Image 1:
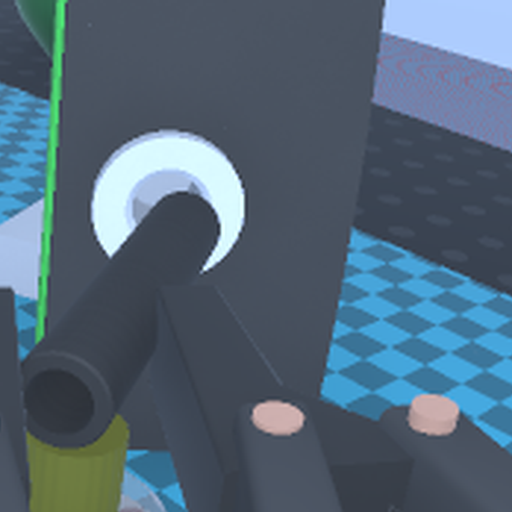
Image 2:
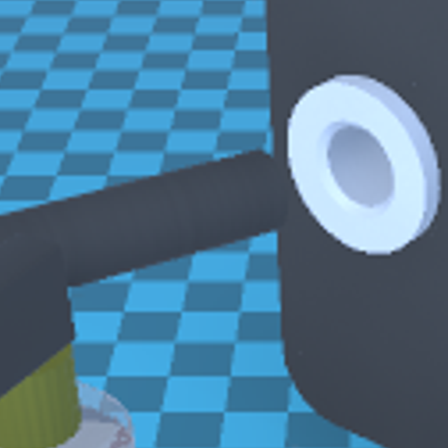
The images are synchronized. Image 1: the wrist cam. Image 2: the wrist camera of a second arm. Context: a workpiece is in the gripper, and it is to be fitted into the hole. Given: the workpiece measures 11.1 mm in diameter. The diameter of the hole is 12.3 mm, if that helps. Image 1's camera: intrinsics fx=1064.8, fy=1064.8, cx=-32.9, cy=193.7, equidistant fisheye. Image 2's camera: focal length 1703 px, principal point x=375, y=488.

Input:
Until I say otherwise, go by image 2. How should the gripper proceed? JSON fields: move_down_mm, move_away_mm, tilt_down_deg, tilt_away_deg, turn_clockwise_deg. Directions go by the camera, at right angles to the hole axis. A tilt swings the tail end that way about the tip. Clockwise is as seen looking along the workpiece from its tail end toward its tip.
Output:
{"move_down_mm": 3.6, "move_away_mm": 2.8, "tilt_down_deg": 13, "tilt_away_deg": -14, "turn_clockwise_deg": 0}
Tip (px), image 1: x=184, y=227
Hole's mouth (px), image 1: x=169, y=210
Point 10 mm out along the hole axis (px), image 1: x=175, y=233
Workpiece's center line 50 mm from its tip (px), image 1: x=82, y=370
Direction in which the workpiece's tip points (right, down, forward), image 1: [0.40, -0.28, 0.87]
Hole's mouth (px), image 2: x=354, y=170
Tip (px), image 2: x=267, y=190
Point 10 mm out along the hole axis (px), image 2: x=309, y=196
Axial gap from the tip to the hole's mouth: 18.7 mm
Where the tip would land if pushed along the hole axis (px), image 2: x=354, y=141
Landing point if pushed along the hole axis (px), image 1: x=171, y=185
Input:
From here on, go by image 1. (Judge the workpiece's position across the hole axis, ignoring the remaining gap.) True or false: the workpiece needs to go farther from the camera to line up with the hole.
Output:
True
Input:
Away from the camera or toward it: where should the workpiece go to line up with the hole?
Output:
Away from it
